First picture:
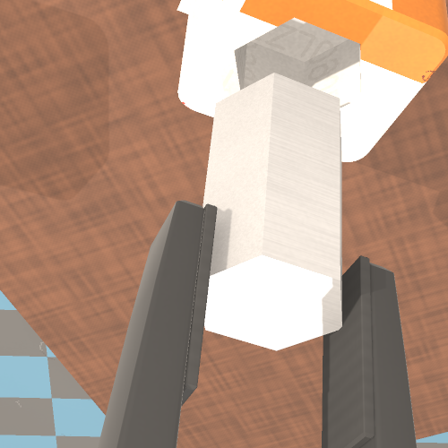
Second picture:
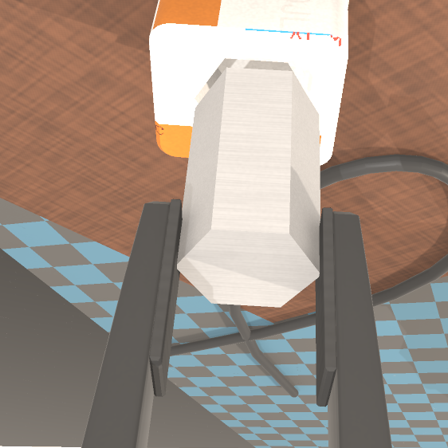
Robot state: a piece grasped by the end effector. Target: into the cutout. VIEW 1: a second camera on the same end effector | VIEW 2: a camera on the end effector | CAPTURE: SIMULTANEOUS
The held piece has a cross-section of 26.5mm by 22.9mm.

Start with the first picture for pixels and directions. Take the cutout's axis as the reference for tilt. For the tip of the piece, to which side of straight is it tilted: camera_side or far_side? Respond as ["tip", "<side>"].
["tip", "far_side"]

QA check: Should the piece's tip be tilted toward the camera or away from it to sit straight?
The tip should be tilted 2° toward the camera.

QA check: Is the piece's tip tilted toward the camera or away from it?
The tip is tilted 2° away from the camera.

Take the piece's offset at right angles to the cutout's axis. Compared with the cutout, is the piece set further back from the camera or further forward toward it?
Further back

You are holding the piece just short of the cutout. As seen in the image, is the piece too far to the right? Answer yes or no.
No

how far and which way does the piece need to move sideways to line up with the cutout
3.3 mm right
